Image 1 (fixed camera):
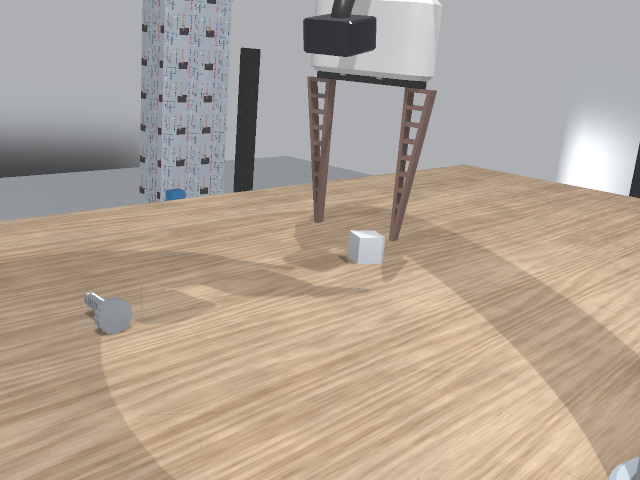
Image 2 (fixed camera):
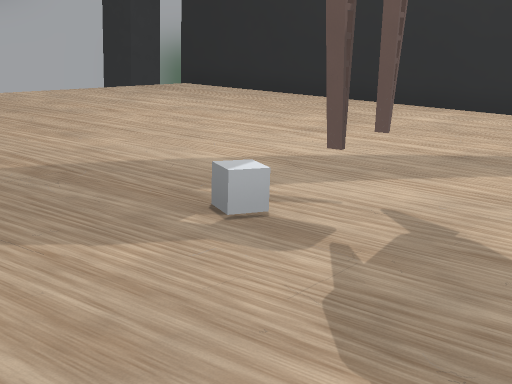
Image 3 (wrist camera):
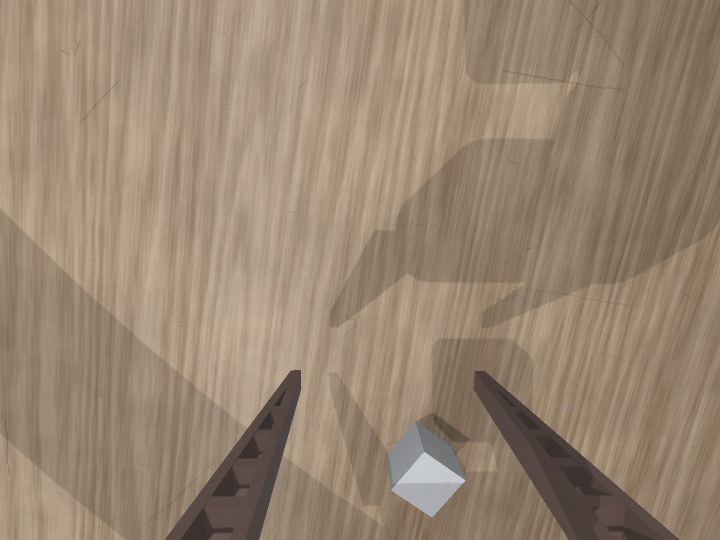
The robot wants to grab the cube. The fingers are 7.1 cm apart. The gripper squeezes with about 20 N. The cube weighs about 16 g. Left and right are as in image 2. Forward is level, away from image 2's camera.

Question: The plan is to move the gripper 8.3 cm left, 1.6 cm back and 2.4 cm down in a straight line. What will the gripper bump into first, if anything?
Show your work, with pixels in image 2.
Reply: Path of the gripper's tip: (361, 139) to (210, 182)
Height above the table: 4.5 cm to 2.1 cm
After 7.4 cm, a finger hits the cube at (258, 162).
Answer: The cube
